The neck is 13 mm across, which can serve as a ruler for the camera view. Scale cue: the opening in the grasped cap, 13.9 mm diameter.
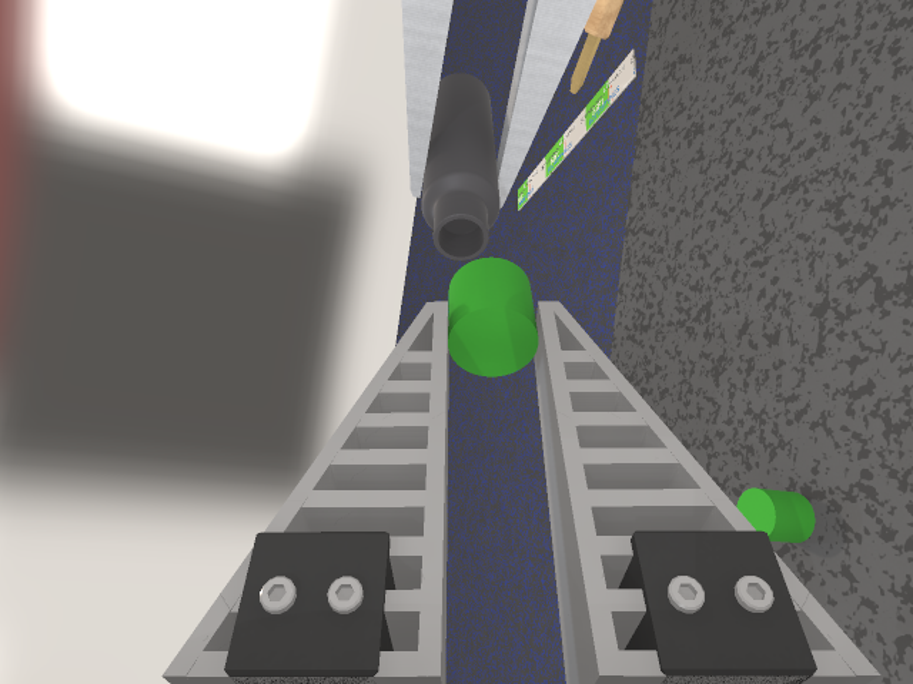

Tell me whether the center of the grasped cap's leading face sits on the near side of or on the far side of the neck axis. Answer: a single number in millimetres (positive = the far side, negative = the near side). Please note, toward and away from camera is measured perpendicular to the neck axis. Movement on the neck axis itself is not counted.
2.3

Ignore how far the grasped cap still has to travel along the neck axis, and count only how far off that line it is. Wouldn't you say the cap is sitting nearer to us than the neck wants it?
No

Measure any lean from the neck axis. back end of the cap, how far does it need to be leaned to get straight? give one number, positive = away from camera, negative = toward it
+4°

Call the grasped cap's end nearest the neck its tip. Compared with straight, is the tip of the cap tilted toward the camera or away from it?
The tip is tilted 4° away from the camera.

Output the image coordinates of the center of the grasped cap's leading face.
(489, 291)

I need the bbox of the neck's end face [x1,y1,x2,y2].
[433, 214, 488, 261]

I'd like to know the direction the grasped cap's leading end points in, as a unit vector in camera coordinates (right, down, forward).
[0.00, -0.64, 0.77]

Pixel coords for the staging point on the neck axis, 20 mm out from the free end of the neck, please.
(461, 293)

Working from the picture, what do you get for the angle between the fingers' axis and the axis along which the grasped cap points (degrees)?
7

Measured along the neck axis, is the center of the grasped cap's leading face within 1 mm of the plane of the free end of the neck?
No

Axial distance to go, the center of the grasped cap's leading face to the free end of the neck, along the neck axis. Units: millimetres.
17.0 mm

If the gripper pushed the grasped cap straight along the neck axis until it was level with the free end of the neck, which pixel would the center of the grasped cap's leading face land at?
(486, 245)

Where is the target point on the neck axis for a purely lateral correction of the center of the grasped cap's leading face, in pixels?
(461, 284)
